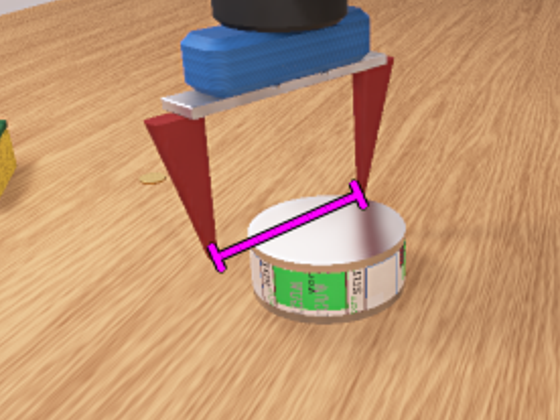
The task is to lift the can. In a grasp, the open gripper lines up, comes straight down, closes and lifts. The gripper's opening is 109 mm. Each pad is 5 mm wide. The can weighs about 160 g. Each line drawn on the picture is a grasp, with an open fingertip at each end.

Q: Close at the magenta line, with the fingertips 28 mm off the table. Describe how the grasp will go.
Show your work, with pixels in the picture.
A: Open fingertips: (216, 257) and (358, 194)
Way in: clear.
The fingers overlap it by 7 mm from their tips.
They meet a corner or a slope.
That's too steep for friction to hold.
Answer: It slips out as the fingers close.
